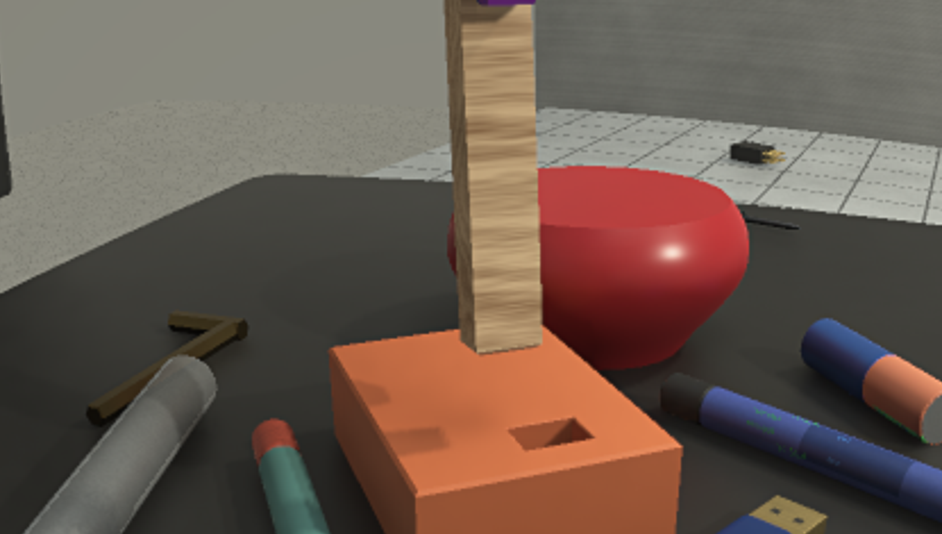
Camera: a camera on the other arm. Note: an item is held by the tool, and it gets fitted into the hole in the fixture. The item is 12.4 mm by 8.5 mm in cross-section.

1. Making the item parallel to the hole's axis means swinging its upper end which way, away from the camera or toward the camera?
Toward

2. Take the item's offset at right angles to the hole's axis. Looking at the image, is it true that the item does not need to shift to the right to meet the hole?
No

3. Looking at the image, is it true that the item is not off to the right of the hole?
Yes

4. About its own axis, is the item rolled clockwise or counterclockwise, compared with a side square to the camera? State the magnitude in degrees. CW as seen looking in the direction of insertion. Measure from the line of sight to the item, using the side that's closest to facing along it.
Counterclockwise, 21°
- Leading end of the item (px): (501, 346)
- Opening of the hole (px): (549, 433)
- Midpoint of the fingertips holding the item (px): (488, 2)
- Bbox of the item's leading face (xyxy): [466, 338, 535, 355]
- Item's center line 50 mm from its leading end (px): (489, 62)
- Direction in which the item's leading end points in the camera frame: [0.05, 0.95, 0.32]
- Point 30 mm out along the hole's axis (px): (551, 277)
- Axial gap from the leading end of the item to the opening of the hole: 16.8 mm
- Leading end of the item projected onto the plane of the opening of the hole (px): (501, 431)
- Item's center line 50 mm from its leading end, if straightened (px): (497, 64)
